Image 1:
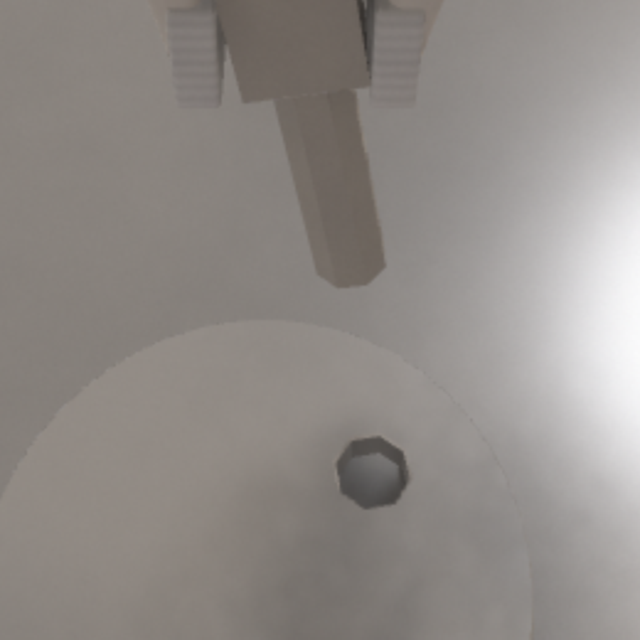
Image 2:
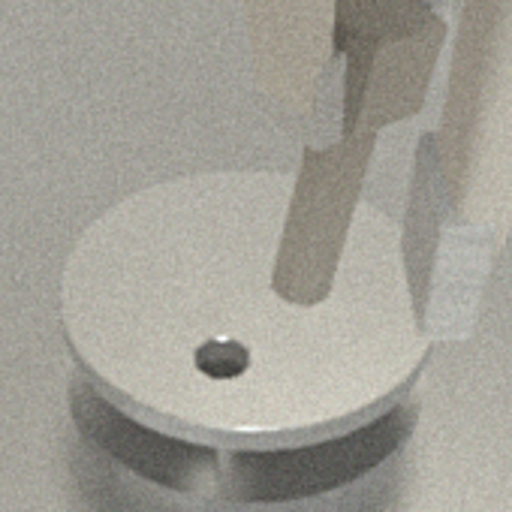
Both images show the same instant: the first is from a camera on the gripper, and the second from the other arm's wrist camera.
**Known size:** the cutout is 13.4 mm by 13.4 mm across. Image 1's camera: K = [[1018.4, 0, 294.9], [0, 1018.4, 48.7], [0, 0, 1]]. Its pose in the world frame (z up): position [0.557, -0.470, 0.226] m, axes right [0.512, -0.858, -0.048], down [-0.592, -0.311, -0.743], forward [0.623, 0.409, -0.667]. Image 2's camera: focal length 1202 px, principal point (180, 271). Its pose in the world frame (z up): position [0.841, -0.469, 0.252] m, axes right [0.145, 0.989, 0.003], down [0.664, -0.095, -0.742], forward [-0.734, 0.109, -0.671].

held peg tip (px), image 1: (351, 260)
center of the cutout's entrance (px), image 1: (372, 469)
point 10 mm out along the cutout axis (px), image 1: (372, 444)
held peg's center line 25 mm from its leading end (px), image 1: (329, 162)
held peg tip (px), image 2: (299, 287)
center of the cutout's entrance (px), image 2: (222, 357)
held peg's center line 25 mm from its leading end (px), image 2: (324, 196)
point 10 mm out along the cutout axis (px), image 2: (223, 329)
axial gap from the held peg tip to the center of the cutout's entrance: 37.6 mm
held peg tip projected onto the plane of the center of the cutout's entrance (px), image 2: (288, 401)
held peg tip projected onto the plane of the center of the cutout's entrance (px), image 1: (353, 370)
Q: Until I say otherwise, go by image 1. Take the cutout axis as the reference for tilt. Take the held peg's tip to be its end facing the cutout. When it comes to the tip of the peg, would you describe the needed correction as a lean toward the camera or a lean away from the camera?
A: Away
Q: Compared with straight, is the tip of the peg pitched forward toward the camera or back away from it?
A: The tip is pitched forward toward the camera.
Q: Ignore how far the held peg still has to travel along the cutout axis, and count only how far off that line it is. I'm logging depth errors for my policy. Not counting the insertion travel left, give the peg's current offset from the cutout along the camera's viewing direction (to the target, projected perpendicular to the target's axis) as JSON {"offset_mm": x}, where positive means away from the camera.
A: {"offset_mm": 21.0}
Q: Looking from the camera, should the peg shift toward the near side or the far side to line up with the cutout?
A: Near side
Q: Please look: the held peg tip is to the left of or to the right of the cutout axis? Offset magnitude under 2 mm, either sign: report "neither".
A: left
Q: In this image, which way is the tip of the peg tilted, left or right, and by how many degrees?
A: Right, 7.4 degrees
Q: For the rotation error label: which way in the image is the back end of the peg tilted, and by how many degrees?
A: Left, 7.4°
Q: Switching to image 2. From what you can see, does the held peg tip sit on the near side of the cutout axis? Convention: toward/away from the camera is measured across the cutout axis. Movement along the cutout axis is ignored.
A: yes
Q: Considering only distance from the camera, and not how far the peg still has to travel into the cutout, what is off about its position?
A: It is too close to the camera
